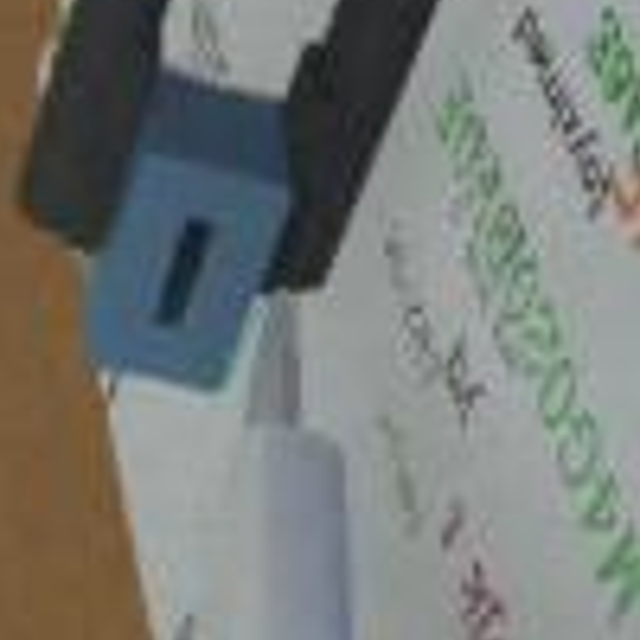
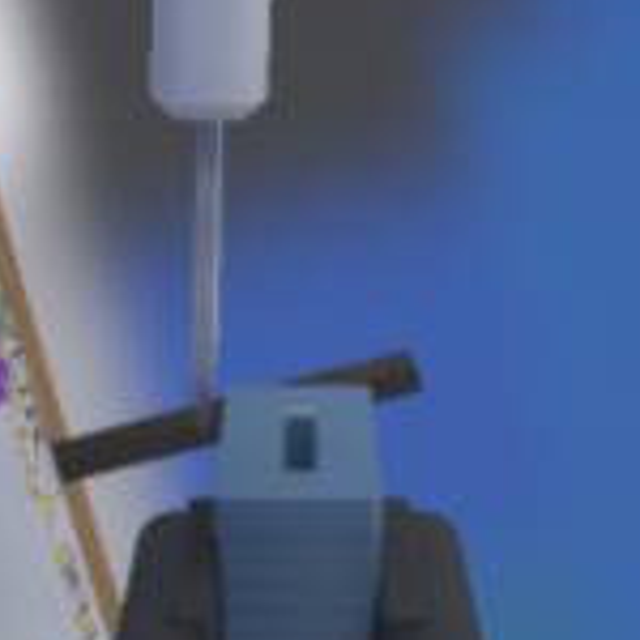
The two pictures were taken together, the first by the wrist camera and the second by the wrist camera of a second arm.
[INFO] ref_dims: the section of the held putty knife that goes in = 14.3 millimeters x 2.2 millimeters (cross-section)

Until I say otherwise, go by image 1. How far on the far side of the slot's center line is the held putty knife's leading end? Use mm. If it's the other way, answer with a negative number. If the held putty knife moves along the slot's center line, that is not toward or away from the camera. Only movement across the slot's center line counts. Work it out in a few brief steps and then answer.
Image 1: tip at [271, 311], slot at [183, 277]
Image 2: tip at [203, 423], slot at [298, 438]
Let g be the gap along the axis, d the offset away from image 1's camera, and s the offset to the right in image 1
s ≈ 10.5 mm
In image 1 it looks 4.3 mm out along the axis: 0.5 g + 0.86 d - 0.04 s = 4.3
In image 2 it looks 1.8 mm out along the axis: 0.9 g + 0.42 d - 0.15 s = 1.8
Solving: g = 1.6 mm, d = 4.5 mm
Answer: 4.5
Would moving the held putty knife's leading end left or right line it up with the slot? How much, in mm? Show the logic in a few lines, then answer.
Tip at [271, 311], slot at [183, 277]
Gap along the axis ≈ 1.7 mm
Pushed straight in, it lands at [271, 304]
Its miss has a component of 85.9 px right
Scale that way ≈ 8.2 px/mm
Offset = 85.9 / 8.2 = 10.5 mm
Answer: Left, 10.5 mm
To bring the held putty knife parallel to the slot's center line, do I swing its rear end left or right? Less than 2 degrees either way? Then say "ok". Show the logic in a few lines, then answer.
Tip at [271, 311]
50 mm back along its center line: [270, 559]
If it were straight, that would be at [291, 562]
The difference has a component of 21.4 px left
At about 9.72 px/mm, that's 21.4 / 9.72 = 2.2 mm
Its rear end leans asin(2.2 / 50) = 3° that way, so its tip points right
Answer: Right
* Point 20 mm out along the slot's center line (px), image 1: [185, 365]
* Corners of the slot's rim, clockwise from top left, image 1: [188, 220], [216, 227], [179, 332], [152, 326]
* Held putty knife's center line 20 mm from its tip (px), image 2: [206, 265]
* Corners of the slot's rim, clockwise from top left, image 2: [284, 410], [312, 410], [313, 468], [283, 468]
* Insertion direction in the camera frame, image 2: [0.00, 0.90, 0.44]
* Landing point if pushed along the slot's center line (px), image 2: [204, 435]
